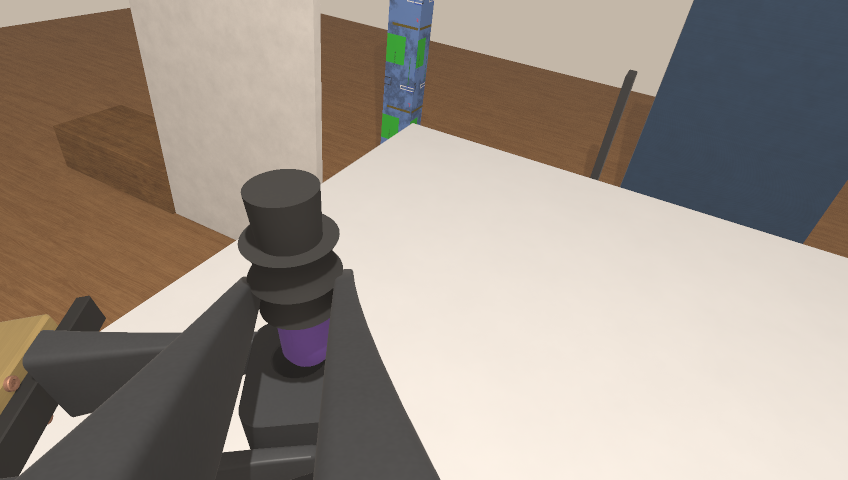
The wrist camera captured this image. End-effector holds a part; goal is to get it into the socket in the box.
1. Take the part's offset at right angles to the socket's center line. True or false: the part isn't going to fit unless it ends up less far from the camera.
False
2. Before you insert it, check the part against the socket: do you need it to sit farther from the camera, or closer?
Farther
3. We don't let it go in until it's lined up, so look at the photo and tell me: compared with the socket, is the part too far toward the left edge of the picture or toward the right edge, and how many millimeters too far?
Toward the right edge, 2.8 mm
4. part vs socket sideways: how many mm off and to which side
2.8 mm, right
